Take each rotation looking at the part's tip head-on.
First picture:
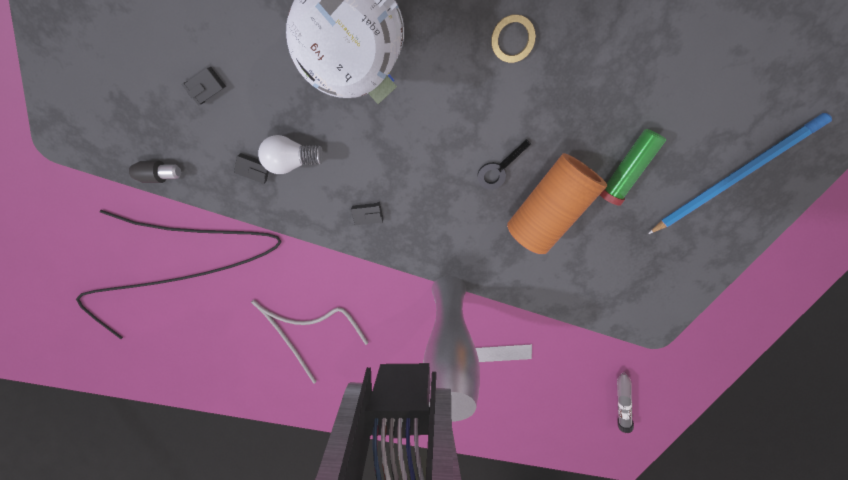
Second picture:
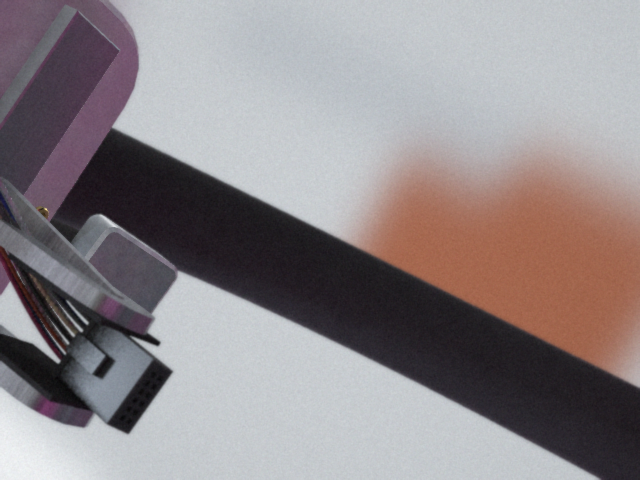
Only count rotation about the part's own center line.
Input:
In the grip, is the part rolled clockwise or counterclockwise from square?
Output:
clockwise

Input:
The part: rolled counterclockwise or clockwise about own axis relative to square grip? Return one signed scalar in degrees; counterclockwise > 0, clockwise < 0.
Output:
-5

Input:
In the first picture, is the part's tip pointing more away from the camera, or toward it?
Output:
away
